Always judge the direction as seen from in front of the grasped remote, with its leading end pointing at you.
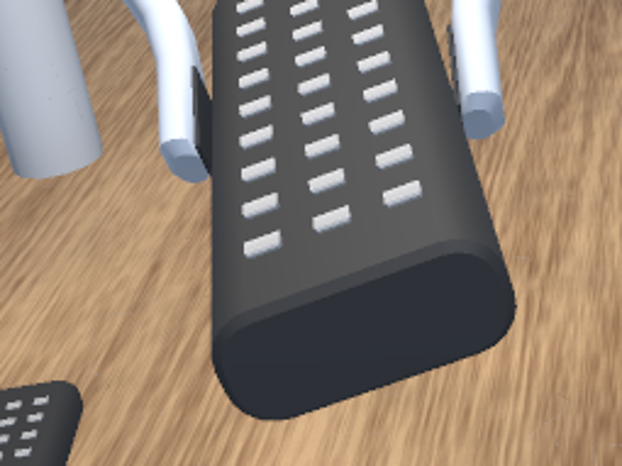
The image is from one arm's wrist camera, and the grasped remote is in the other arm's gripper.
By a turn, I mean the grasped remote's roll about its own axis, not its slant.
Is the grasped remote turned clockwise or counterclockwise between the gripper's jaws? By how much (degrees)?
9° counterclockwise
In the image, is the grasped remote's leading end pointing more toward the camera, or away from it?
Toward
